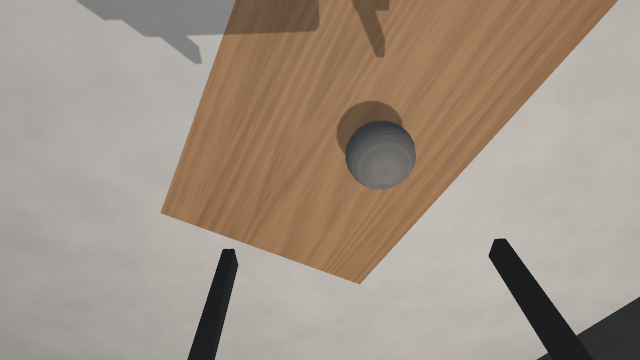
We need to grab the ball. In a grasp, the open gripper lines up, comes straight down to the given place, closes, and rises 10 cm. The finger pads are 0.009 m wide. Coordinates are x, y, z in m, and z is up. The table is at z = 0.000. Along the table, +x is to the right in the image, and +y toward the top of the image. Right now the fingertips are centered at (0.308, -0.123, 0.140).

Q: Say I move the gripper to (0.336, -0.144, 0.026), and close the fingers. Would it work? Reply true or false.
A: true

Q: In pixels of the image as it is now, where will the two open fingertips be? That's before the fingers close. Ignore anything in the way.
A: (313, 155) and (446, 150)

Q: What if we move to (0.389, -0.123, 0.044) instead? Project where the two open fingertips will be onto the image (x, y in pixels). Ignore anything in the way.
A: (397, 140) and (547, 134)

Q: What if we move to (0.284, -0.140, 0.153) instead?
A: (172, 315) and (430, 305)

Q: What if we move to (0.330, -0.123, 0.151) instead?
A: (295, 278) and (568, 267)

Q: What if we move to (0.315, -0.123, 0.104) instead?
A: (268, 198) and (469, 190)

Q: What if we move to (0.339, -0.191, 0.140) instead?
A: (322, 352) and (514, 345)

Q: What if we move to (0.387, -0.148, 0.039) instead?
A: (388, 170) and (526, 165)
